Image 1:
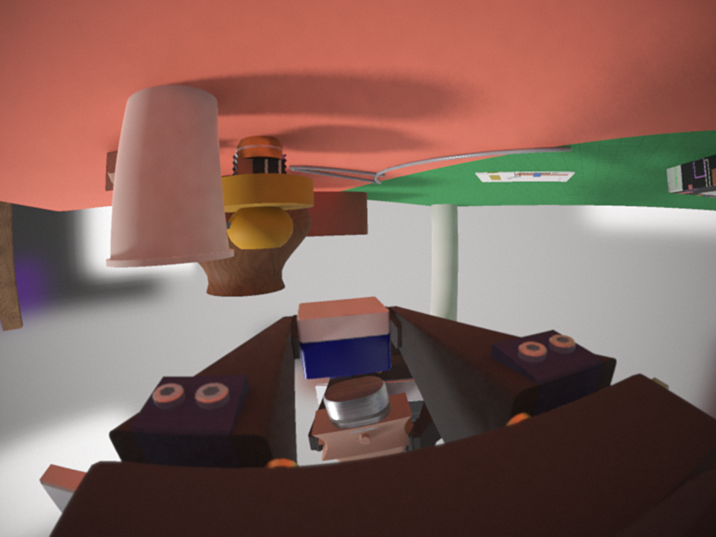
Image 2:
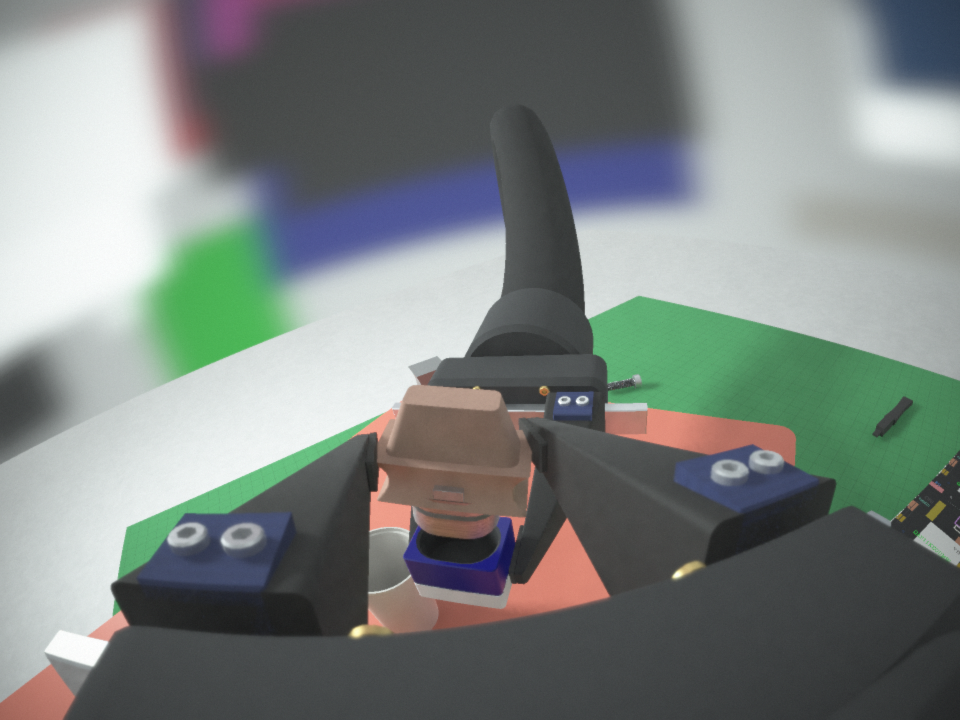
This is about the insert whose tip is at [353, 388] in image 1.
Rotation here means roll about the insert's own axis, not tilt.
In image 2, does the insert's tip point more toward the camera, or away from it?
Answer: Away

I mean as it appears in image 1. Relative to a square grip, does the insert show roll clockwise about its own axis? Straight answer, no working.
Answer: No
